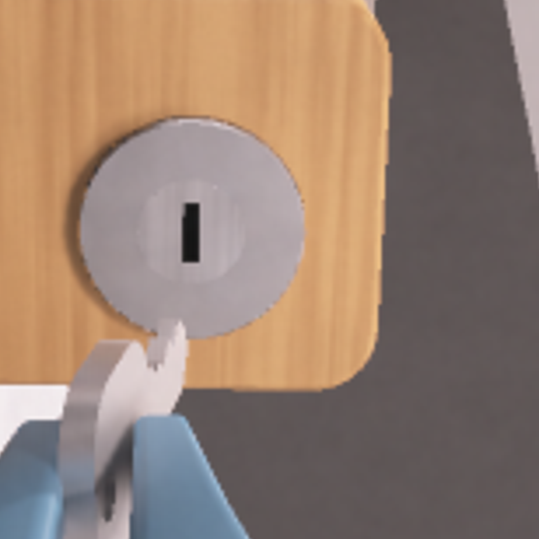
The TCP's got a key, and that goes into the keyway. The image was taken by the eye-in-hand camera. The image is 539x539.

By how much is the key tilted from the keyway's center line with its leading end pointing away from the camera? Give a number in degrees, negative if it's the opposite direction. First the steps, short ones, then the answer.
If it were straight, the key would be seen about 20° from end-on
It's seen about 25° from end-on
Its tail end leans 25 - 20 = 5° away from the camera, so its leading end points toward the camera
So: -5
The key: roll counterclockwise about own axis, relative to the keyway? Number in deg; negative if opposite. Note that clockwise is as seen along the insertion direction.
3
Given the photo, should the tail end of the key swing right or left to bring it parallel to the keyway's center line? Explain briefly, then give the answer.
Leading end at (177, 342)
30 mm back along its center line: (102, 477)
If it were straight, that would be at (162, 463)
The difference has a component of 58.0 px left
At about 12.11 px/mm, that's 58.0 / 12.11 = 4.8 mm
Its tail end leans asin(4.8 / 30) = 9° that way, so its leading end points right
So: Right
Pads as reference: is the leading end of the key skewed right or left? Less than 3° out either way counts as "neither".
Right
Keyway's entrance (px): (191, 232)
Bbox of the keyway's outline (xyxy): [182, 202, 199, 262]
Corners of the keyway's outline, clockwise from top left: (183, 202), (199, 202), (199, 262), (182, 262)
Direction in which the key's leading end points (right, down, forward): [0.19, -0.34, 0.92]
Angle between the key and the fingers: 13°
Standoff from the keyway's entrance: 42.0 mm
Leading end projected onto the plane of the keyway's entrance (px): (190, 232)
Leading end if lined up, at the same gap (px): (178, 342)
